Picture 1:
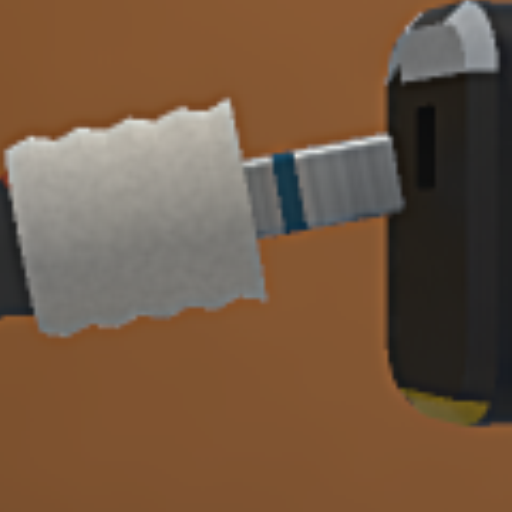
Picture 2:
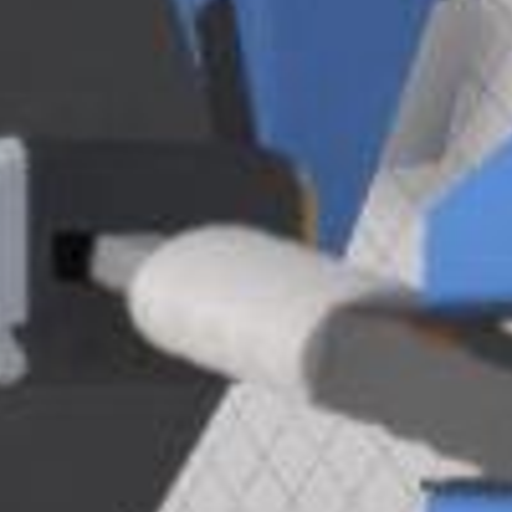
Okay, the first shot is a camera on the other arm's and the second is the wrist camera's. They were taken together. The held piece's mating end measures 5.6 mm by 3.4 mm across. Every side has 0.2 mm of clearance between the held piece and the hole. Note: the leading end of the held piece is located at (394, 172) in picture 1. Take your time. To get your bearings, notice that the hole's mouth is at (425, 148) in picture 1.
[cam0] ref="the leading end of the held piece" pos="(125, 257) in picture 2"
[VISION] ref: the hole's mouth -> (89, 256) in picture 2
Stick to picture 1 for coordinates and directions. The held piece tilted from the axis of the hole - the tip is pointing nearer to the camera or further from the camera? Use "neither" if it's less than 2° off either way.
Nearer

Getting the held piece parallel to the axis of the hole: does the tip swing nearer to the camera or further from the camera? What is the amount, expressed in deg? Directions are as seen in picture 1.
15° further

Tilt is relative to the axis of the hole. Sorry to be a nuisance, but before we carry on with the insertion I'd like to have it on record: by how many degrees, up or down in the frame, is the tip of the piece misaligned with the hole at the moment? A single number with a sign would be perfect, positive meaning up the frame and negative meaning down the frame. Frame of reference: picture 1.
+11°

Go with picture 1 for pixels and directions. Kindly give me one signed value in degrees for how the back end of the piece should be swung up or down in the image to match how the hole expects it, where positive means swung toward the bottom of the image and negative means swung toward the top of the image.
-11°
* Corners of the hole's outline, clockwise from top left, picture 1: (415, 107), (436, 104), (436, 190), (415, 190)
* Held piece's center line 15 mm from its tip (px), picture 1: (186, 211)
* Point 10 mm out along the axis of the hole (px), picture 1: (291, 147)
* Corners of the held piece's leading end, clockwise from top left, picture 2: (97, 233), (161, 235), (153, 281), (89, 280)
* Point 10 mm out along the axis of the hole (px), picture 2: (153, 250)
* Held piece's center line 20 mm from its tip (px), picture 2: (310, 327)
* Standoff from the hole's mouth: 2.3 mm
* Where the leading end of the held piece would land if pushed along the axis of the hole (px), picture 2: (111, 259)
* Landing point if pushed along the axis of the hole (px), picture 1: (424, 172)
